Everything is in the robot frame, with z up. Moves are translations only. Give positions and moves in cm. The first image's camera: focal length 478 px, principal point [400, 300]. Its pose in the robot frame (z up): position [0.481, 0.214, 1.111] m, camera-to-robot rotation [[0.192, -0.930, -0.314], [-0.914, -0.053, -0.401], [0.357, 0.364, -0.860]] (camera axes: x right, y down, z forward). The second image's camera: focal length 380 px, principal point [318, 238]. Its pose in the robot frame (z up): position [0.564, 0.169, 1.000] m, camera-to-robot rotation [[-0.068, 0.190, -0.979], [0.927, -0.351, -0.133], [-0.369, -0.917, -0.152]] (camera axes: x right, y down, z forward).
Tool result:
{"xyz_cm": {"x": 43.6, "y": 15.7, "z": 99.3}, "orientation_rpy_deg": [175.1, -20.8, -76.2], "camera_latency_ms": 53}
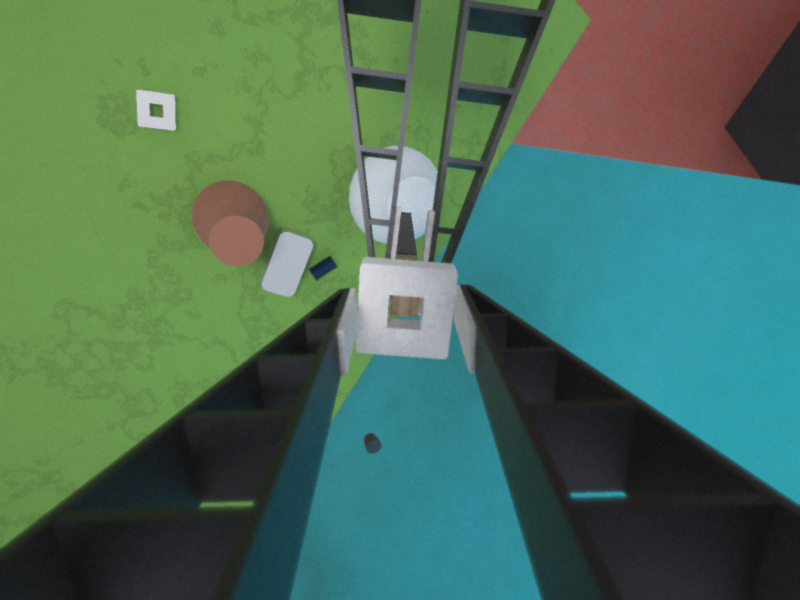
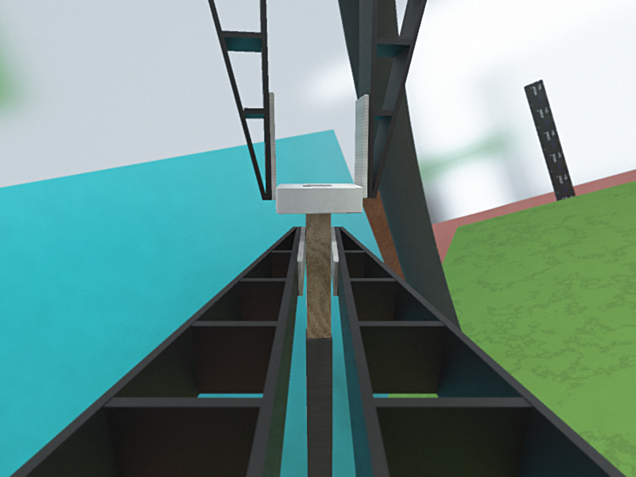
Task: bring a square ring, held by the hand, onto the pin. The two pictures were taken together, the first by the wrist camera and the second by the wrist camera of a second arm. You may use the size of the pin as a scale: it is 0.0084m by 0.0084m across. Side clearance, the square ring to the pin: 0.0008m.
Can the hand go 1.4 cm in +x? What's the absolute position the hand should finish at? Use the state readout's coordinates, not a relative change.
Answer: {"x": 45.0, "y": 15.7, "z": 99.3}
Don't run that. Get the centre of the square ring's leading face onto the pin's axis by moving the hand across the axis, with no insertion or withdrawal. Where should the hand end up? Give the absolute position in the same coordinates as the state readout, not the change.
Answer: {"x": 43.6, "y": 15.7, "z": 99.3}
